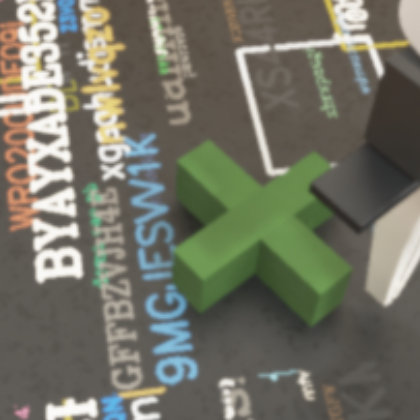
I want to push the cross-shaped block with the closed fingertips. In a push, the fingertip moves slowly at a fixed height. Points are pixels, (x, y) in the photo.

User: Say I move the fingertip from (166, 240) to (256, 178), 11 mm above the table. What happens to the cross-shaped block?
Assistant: It slides, and turns clockwise by about 40° (seen from above).
